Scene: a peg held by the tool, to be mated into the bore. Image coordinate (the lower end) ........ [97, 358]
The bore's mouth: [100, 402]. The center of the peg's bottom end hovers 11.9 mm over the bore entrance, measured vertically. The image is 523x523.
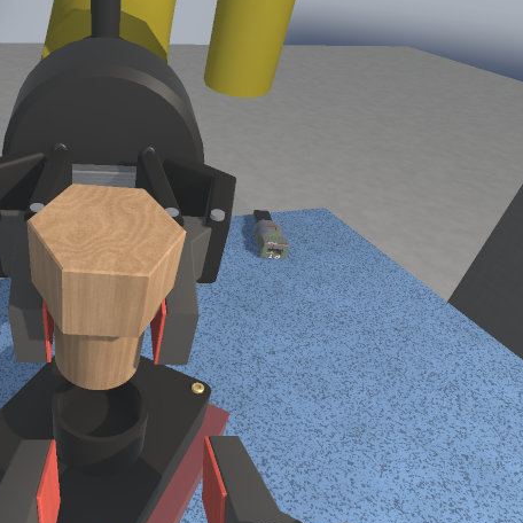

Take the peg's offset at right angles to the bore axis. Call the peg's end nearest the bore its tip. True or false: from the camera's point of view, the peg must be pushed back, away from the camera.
False

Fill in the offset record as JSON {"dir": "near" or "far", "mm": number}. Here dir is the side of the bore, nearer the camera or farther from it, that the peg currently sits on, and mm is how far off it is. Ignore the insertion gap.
{"dir": "far", "mm": 9}

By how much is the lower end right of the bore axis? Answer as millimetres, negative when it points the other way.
-2

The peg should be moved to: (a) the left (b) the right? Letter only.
b

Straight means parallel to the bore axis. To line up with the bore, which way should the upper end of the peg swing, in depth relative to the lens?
Away from the lens

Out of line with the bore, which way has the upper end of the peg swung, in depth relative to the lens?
Toward the lens

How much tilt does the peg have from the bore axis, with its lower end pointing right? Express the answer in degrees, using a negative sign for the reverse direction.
-1.4
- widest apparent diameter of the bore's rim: 86 px
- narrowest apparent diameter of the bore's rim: 65 px
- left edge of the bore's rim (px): [57, 400]
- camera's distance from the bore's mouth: 16.3 cm
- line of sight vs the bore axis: 41.2 degrees
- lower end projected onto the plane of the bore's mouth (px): [96, 383]
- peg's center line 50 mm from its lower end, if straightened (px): [102, 220]
